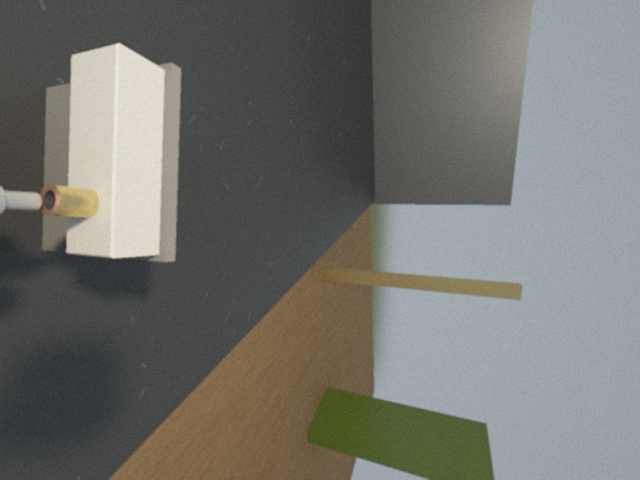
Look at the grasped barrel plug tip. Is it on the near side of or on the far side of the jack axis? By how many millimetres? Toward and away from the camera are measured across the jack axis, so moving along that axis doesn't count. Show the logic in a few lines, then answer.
Tip at (37, 201), jack at (49, 200)
Gap along the axis ≈ 1.6 mm
Pushed straight in, it lands at (43, 202)
Its miss has a component of 5.8 px to the far side
Scale that way ≈ 1.97 px/mm
Offset = 5.8 / 1.97 = 2.9 mm
=> Far side, 2.9 mm

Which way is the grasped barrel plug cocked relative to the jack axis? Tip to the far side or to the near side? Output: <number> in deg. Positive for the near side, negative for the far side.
-7
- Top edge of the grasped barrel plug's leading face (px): (37, 195)
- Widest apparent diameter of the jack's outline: 20 px
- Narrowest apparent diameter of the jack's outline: 12 px
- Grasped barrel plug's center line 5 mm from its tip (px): (18, 200)
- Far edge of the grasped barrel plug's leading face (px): (33, 201)
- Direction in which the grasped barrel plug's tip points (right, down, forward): [0.24, -0.05, 0.97]
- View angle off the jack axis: 62°
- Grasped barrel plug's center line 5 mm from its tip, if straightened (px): (17, 200)
